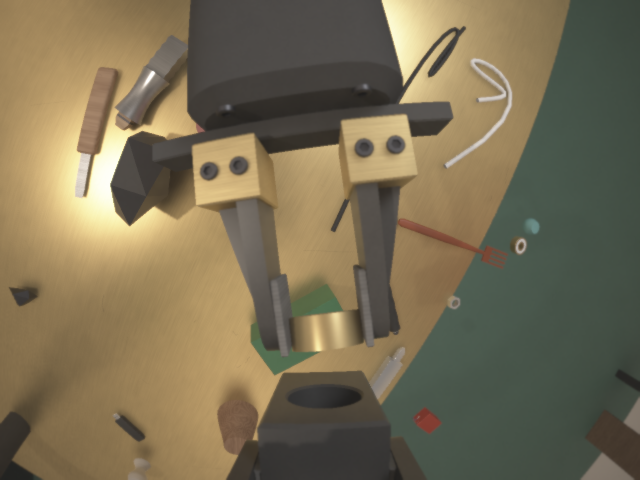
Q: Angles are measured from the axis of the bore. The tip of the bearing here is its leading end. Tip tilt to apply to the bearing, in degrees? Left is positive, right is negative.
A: +6°

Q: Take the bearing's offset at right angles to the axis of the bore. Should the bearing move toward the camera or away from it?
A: toward

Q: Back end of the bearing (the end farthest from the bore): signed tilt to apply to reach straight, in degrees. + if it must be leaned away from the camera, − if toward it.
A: -5°

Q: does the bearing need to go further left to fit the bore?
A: yes
